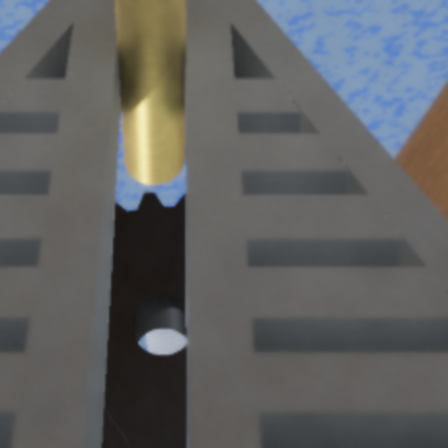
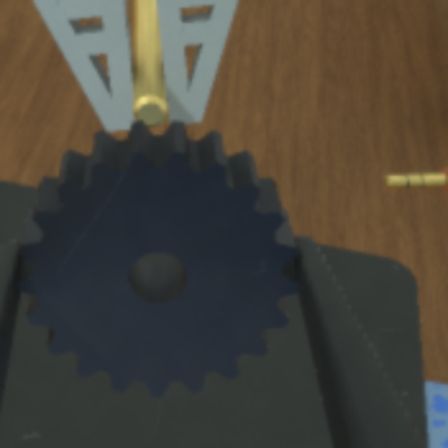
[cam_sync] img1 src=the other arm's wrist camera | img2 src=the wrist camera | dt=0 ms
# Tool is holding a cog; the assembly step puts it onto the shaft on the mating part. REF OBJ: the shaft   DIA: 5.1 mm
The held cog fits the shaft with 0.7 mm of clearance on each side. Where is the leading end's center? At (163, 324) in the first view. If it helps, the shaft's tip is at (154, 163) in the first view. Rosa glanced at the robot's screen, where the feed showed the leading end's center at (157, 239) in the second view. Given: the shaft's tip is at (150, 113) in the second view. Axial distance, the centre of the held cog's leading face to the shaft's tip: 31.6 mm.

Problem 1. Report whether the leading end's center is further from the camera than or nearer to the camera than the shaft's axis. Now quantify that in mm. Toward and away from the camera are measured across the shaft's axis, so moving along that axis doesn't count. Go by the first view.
further, 1 mm

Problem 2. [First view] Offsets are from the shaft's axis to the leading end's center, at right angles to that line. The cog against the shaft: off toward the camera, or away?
away
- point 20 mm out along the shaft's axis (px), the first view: (157, 280)
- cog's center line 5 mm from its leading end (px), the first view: (163, 346)
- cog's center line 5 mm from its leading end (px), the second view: (157, 264)
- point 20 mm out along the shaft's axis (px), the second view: (151, 181)
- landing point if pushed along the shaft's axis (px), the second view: (153, 121)
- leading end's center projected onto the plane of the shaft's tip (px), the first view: (159, 150)
